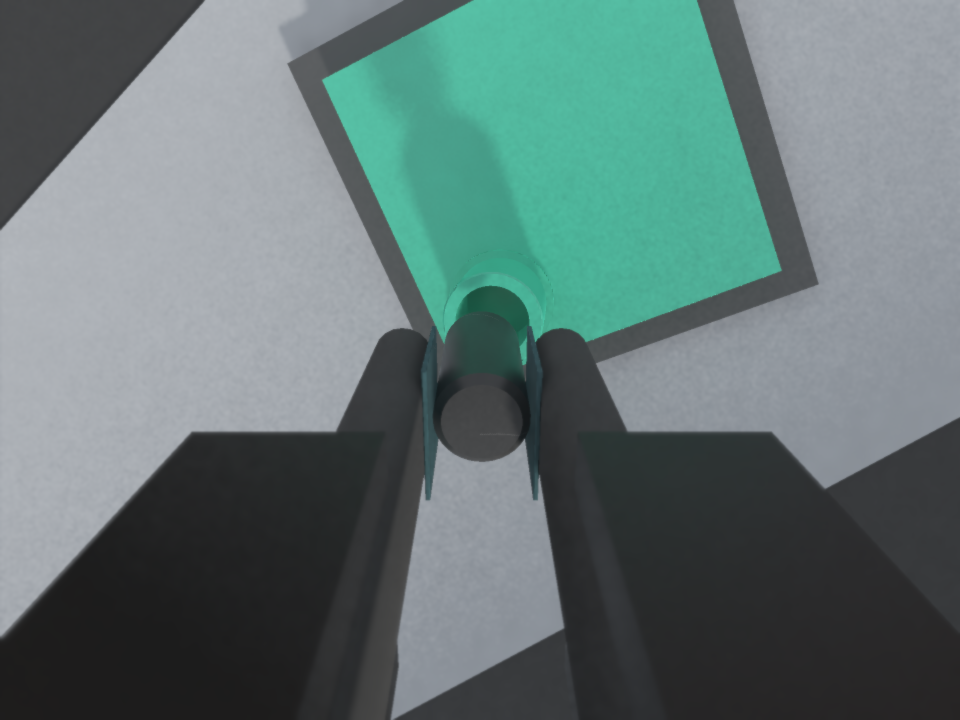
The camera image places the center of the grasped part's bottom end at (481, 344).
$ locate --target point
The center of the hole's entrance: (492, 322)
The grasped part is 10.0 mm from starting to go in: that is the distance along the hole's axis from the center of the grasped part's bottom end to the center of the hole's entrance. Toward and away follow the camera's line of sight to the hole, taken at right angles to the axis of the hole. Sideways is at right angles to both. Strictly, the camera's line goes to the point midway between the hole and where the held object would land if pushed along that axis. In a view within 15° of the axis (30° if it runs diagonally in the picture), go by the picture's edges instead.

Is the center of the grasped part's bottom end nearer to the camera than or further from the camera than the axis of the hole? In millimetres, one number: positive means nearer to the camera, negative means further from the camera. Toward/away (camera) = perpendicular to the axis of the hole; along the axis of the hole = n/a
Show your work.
Tip at (481, 344), hole at (492, 322)
Gap along the axis ≈ 10.0 mm
Pushed straight in, it lands at (487, 332)
Its miss has a component of 11.5 px further from the camera
Scale that way ≈ 3.89 px/mm
Offset = 11.5 / 3.89 = 3.0 mm
Answer: -3.0
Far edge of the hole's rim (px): (477, 354)
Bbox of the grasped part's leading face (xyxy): [451, 315, 512, 373]
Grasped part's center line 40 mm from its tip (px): (481, 422)
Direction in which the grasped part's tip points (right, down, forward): [0.00, -0.34, 0.94]
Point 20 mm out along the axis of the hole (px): (480, 347)
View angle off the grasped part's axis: 19 degrees
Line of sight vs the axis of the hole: 17 degrees
